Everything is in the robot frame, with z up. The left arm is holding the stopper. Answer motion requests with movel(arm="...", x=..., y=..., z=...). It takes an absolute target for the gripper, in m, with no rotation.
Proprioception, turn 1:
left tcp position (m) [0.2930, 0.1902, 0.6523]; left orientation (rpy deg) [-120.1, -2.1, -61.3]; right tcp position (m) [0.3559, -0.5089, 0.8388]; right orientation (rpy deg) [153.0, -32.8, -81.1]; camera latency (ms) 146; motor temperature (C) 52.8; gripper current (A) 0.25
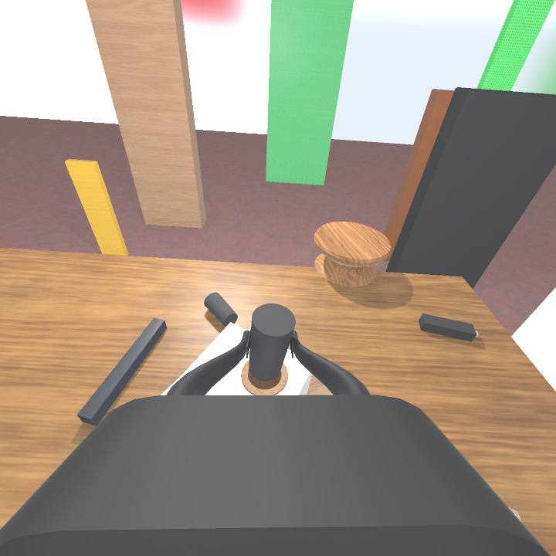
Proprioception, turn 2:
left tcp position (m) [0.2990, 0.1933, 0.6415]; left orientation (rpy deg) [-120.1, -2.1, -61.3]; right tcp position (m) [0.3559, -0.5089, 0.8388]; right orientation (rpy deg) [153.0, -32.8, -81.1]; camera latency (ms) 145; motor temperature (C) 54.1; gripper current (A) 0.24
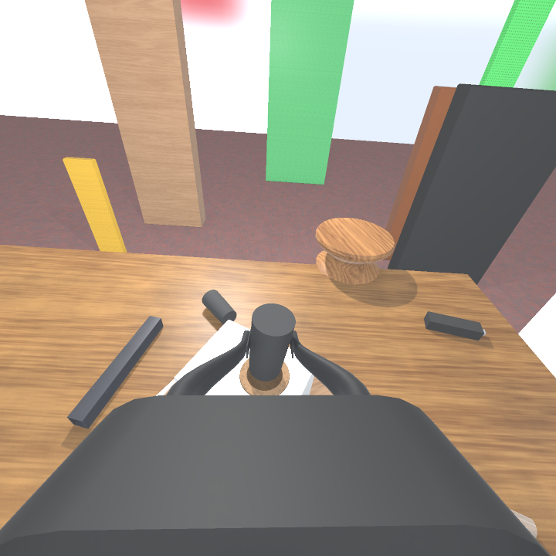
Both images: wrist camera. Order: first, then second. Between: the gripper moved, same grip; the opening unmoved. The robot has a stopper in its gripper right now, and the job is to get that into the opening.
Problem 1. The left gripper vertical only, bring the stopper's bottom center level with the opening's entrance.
movel(arm="left", x=0.2990, y=0.1933, z=0.6368)

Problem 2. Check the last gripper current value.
0.24 A

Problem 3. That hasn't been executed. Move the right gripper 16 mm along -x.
movel(arm="right", x=0.3399, y=-0.5089, z=0.8388)
